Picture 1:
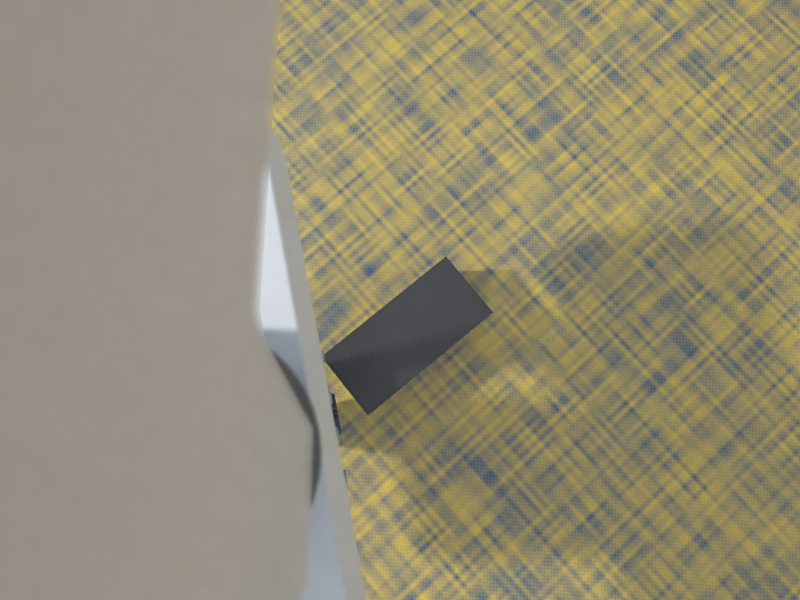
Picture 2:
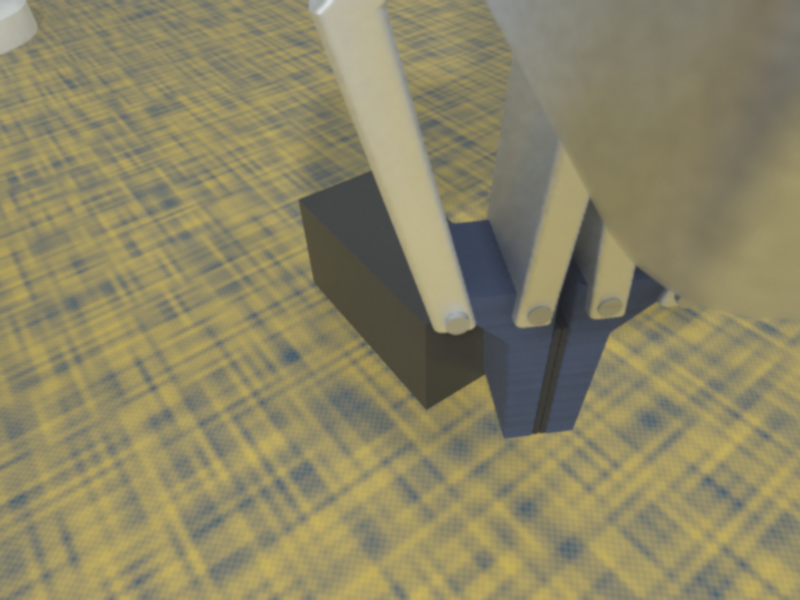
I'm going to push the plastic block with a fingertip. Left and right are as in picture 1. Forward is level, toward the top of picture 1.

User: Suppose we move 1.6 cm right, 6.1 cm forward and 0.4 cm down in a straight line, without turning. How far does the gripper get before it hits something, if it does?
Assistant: About 0.7 cm
